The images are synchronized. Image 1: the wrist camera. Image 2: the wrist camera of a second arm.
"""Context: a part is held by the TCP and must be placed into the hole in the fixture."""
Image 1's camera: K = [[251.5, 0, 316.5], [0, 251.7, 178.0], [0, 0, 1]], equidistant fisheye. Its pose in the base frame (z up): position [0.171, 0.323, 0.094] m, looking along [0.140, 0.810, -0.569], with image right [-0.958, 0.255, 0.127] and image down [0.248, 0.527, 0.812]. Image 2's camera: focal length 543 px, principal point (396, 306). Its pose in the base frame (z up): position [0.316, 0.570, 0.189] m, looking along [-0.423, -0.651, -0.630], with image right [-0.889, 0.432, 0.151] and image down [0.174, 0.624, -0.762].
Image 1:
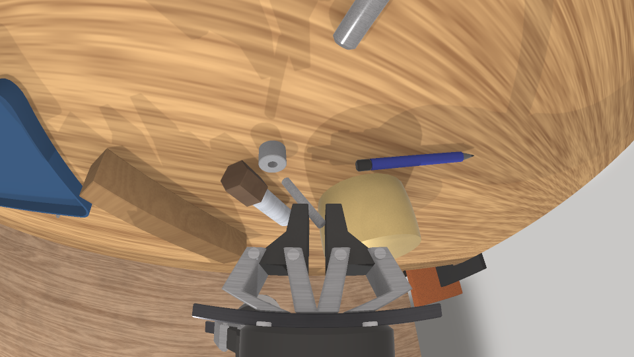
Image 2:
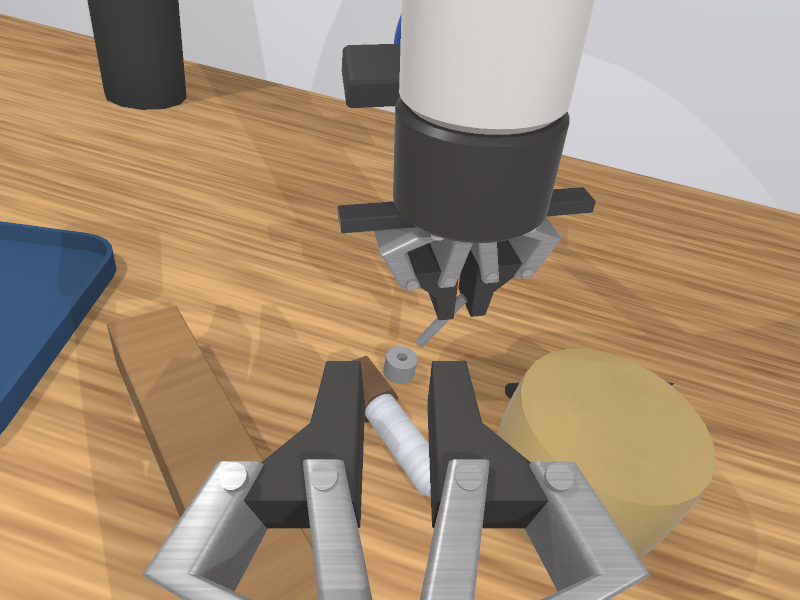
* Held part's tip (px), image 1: (285, 180)
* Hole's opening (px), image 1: (272, 164)
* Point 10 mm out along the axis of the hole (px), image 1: (273, 180)
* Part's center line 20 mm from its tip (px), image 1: (307, 207)
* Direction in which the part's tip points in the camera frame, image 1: [-0.60, -0.65, 0.47]
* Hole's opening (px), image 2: (402, 356)
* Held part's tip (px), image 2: (418, 344)
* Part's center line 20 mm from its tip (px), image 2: (446, 314)
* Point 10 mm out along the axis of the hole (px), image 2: (405, 341)
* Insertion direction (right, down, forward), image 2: [-0.15, 0.76, 0.63]
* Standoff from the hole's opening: 9.8 mm
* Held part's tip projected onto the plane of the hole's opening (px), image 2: (415, 359)
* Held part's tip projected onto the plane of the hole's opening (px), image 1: (284, 165)

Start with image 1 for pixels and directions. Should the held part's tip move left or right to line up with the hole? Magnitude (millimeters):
6.1 mm left

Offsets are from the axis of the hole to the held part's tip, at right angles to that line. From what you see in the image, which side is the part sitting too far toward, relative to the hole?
The right

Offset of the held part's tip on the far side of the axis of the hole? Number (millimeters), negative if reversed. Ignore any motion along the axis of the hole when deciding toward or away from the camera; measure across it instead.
+1.2

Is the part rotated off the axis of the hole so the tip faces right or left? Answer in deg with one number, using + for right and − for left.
-29

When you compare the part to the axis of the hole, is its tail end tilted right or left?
Right

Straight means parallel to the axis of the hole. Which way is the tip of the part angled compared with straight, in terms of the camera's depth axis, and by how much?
Away from the camera, 4°

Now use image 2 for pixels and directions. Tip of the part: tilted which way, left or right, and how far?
27° to the left

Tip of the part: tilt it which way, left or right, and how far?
27° to the right

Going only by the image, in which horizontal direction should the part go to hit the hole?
Leftward

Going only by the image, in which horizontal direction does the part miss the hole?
Rightward

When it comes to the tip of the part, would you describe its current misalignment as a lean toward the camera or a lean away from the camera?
Toward
